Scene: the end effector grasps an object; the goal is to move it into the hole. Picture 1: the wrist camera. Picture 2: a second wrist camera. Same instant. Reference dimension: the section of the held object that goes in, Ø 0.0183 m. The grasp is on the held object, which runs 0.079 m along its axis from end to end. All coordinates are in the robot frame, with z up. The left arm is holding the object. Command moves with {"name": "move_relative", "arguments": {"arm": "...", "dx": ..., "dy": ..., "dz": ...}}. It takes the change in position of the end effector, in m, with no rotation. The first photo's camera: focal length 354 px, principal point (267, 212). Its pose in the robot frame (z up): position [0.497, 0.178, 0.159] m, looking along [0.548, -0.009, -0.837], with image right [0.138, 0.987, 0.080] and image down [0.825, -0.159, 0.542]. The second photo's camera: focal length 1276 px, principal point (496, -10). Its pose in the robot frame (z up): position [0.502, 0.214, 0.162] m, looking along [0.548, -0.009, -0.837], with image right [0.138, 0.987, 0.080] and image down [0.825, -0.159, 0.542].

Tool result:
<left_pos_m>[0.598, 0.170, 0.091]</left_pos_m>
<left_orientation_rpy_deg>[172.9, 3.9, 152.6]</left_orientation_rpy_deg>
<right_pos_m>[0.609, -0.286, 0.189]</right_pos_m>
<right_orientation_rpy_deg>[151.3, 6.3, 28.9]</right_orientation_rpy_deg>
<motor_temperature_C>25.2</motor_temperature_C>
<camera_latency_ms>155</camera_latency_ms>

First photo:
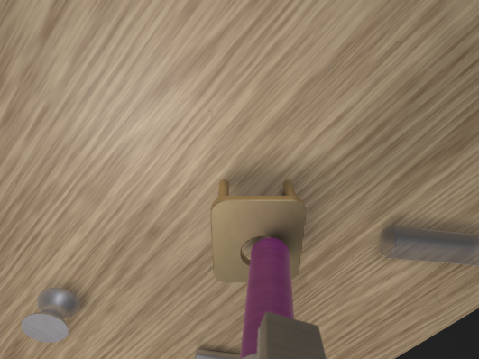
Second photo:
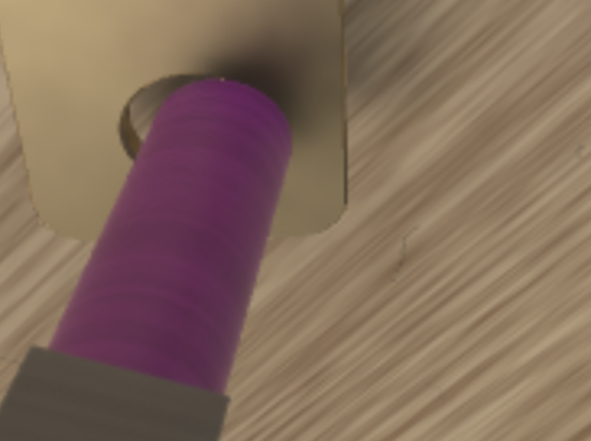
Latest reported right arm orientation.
[151.3, 6.3, 28.9]
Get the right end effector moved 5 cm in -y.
{"name": "move_relative", "arguments": {"arm": "right", "dx": 0.000, "dy": -0.050, "dz": 0.000}}
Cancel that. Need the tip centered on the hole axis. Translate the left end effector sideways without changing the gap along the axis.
{"name": "move_relative", "arguments": {"arm": "left", "dx": 0.001, "dy": -0.004, "dz": 0.000}}
